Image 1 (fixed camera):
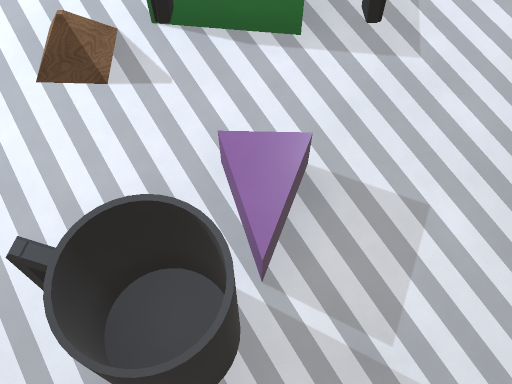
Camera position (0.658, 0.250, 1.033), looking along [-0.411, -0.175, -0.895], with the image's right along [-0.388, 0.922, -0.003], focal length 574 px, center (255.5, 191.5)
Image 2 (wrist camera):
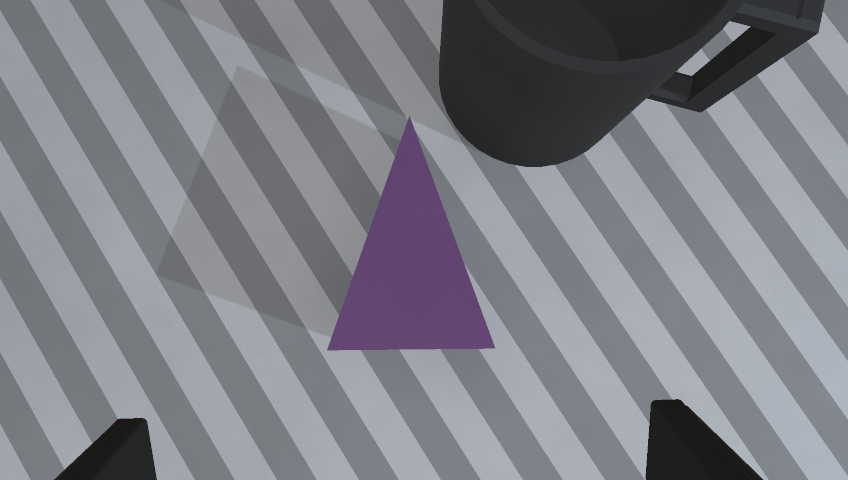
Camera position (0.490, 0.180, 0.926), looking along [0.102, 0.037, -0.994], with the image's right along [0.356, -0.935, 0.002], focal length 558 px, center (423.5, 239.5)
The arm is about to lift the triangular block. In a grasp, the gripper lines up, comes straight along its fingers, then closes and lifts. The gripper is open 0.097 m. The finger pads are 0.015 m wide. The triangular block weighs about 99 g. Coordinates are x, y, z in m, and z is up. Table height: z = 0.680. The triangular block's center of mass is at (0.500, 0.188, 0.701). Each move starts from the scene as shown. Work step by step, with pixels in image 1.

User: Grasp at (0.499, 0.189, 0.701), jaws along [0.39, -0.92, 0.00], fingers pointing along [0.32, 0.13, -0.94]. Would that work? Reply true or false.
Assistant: Open fingertips: (191, 186) and (340, 186)
Their height above the table: 0.021 m
Way in: clear.
The fingers overlap it by 0.025 m from their tips.
Width at the pads: 0.051 m
Once gripped, the pads press on it about 20° from head-on.
Weight: about 99 g
Center of mass: (264, 186)
The pads can hold that.
Answer: true

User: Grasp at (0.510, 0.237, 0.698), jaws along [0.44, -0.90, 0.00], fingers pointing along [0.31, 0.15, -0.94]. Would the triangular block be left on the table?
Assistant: Open fingertips: (252, 232) and (404, 224)
Their height above the table: 0.018 m
Way in: a finger hits the triangular block at (241, 192).
Answer: Yes

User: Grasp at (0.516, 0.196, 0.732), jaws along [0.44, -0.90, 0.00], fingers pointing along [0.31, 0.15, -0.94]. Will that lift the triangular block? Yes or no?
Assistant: Open fingertips: (183, 193) and (348, 184)
Their height above the table: 0.052 m
Way in: clear.
Between the pads: nothing. They close 0.009 m short of it.
Answer: No
